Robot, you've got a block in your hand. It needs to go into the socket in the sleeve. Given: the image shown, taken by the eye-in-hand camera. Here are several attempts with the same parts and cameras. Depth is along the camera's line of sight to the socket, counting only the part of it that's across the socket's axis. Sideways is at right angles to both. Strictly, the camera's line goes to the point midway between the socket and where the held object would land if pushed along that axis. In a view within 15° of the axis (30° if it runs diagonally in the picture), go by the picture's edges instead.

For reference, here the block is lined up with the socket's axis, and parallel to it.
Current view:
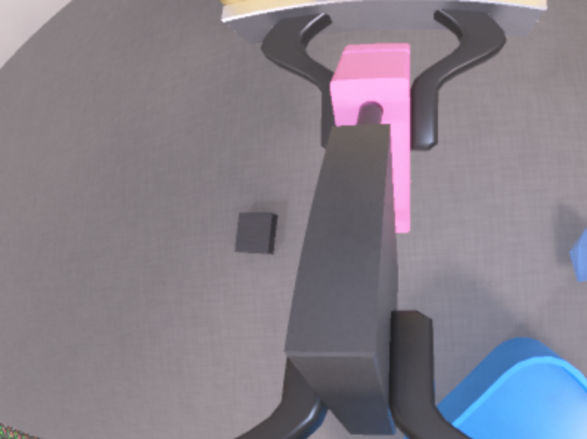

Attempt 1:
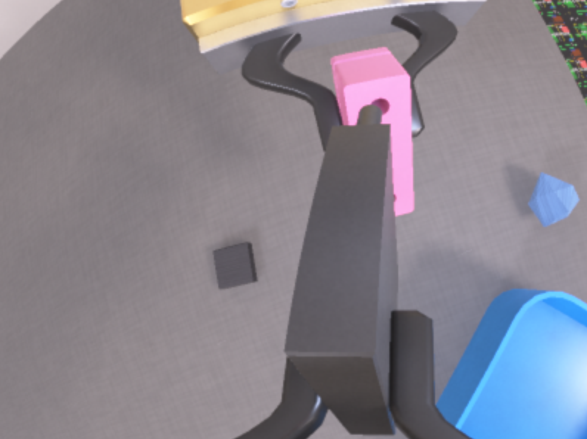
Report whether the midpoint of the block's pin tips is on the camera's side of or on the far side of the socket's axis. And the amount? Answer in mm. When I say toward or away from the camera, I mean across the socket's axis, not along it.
Camera's side, 7.6 mm

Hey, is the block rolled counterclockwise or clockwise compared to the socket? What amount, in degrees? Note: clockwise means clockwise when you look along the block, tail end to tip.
Clockwise, 1 degree
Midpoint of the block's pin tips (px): (375, 170)

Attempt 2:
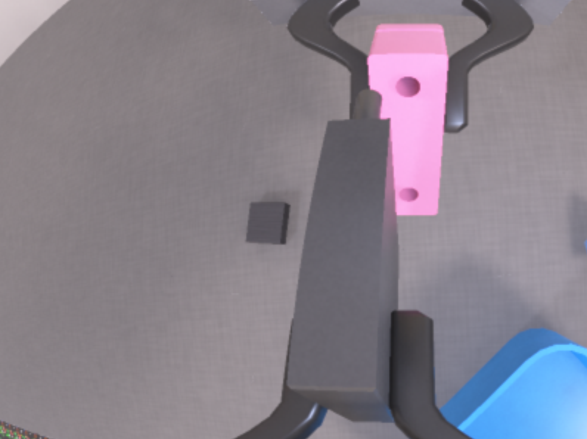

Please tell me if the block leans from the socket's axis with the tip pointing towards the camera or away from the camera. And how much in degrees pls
Towards, 8 degrees

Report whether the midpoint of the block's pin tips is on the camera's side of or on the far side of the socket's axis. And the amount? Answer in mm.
Camera's side, 0.8 mm

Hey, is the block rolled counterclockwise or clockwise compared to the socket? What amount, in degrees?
0 degrees
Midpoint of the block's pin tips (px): (375, 152)

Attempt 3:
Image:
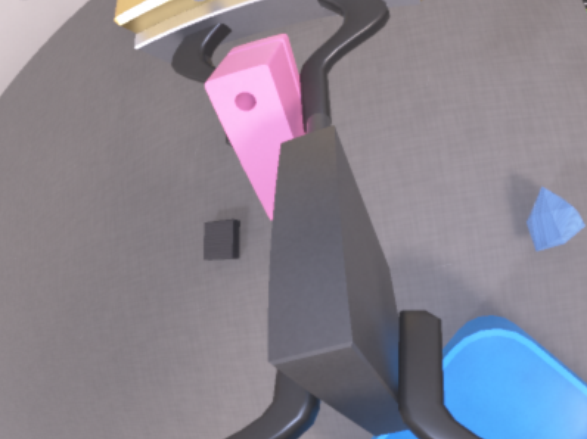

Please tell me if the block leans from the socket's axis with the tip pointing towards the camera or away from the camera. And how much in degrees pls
Away, 3 degrees

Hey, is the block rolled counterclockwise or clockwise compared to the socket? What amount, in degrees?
Counterclockwise, 5 degrees
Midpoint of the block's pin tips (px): (340, 175)

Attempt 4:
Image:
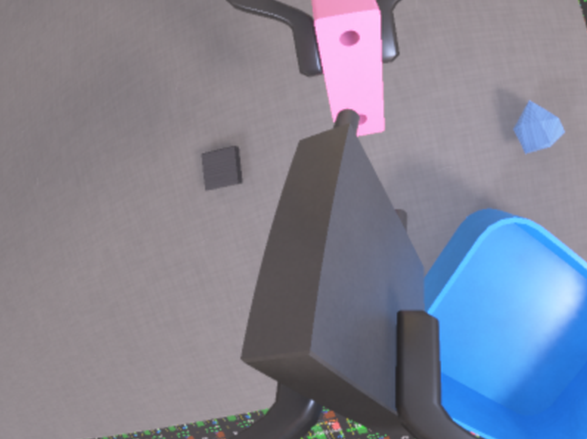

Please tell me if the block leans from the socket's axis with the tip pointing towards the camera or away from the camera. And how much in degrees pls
Away, 16 degrees

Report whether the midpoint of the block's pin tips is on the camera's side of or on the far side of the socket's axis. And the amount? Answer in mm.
0.0 mm

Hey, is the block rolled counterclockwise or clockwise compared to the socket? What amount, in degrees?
Counterclockwise, 17 degrees
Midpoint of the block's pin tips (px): (375, 170)

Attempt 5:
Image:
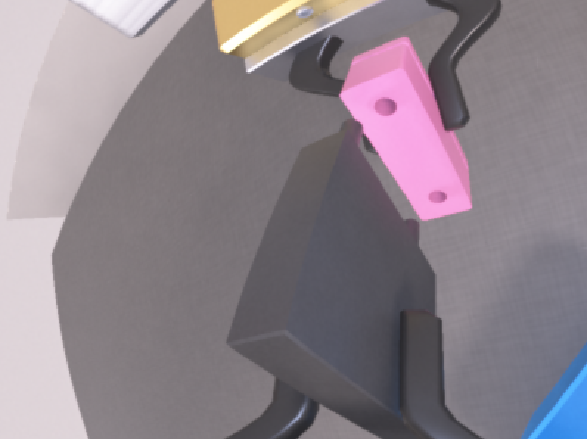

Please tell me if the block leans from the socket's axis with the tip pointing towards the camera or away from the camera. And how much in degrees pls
Away, 5 degrees

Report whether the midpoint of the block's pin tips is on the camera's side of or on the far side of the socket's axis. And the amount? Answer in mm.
Far side, 2.2 mm

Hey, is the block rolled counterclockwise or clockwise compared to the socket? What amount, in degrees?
Clockwise, 1 degree
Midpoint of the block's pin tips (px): (384, 179)

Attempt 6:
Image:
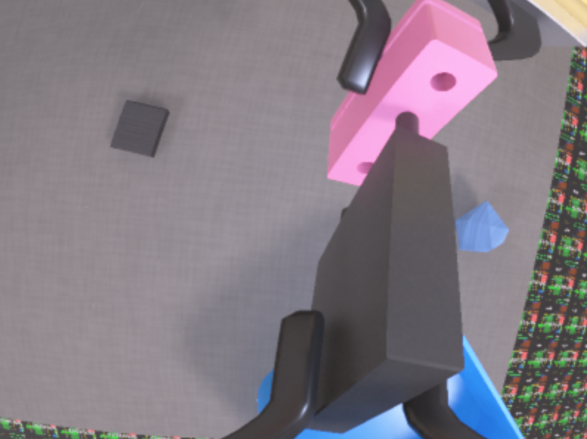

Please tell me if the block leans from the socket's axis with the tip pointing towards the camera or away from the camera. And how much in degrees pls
Away, 13 degrees

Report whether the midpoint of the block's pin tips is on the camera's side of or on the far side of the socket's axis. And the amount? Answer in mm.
Far side, 10.7 mm

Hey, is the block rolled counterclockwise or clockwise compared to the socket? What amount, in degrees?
Counterclockwise, 4 degrees
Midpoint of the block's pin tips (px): (375, 170)

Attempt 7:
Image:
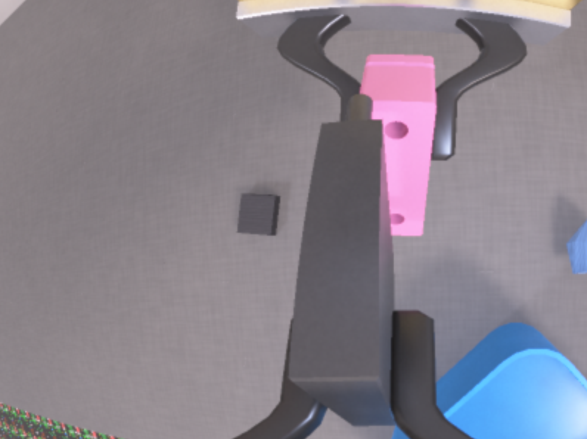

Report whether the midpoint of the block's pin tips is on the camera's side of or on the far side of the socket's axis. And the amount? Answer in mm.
Camera's side, 8.0 mm

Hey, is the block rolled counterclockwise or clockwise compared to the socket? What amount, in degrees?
Counterclockwise, 2 degrees
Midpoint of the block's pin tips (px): (367, 157)
